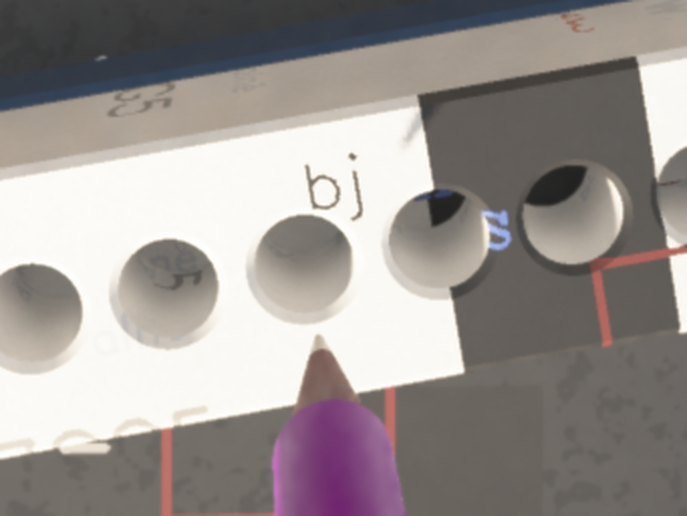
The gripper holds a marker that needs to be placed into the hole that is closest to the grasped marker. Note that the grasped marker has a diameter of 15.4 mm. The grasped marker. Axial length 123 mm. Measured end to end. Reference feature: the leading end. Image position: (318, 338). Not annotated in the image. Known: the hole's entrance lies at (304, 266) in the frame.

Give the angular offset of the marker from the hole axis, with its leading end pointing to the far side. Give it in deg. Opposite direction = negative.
1
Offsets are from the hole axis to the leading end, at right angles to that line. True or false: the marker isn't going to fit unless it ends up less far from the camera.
True
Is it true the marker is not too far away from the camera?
No
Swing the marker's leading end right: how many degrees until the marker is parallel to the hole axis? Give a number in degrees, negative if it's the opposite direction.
1
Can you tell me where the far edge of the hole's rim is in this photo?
(307, 316)
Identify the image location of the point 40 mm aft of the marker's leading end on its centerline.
(336, 485)
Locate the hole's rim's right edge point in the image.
(355, 263)
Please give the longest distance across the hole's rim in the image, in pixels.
102 px
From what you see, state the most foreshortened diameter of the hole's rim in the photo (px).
99 px
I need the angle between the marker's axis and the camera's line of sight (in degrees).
25°
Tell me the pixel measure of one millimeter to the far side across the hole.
6.0
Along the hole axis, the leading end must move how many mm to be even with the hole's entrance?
16.5 mm
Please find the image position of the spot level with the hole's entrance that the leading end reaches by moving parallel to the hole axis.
(315, 290)
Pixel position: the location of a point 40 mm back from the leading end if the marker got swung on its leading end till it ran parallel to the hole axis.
(328, 491)
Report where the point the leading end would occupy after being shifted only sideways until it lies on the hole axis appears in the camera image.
(306, 312)
